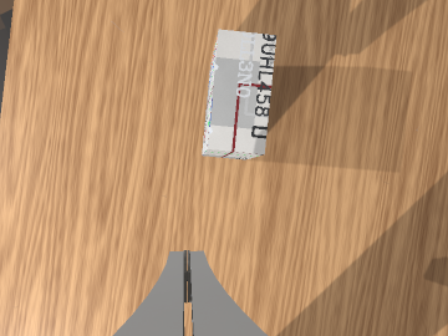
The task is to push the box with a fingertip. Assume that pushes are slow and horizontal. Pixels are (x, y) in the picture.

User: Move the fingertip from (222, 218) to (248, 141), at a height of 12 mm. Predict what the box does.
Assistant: It slides, and turns counterclockwise by about 15° (seen from above).
